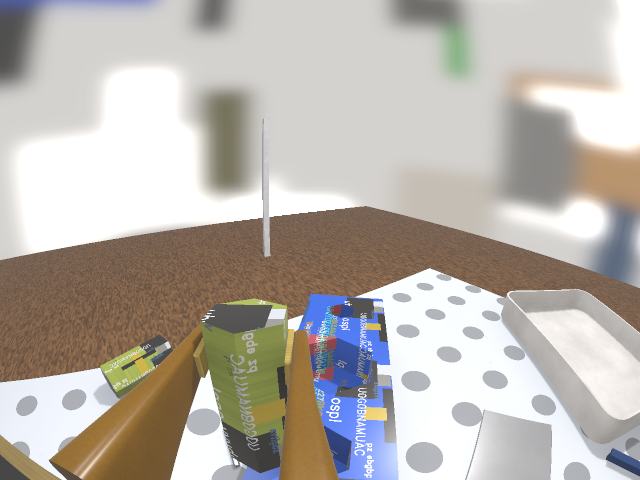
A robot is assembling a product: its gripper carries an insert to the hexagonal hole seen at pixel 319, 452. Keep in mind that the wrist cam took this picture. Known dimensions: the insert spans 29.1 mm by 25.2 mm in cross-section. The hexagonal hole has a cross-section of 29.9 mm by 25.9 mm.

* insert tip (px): (264, 447)
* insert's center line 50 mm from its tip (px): (249, 348)
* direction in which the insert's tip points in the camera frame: [0.01, 0.99, 0.13]
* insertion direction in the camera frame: [-0.02, 0.96, 0.29]
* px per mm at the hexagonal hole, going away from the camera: 1.9
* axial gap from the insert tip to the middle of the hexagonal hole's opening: 3 mm
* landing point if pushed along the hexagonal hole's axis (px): (265, 450)
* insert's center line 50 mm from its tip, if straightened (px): (248, 363)
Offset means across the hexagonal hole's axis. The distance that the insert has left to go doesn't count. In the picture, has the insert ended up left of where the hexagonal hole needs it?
Yes
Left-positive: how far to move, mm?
-23 mm
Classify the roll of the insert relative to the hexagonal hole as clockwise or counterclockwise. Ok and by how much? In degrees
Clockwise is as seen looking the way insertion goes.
counterclockwise, 9 degrees
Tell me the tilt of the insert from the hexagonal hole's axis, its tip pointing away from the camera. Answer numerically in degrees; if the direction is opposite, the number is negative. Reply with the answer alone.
-10
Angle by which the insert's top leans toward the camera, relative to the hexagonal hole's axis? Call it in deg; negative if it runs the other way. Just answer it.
-10
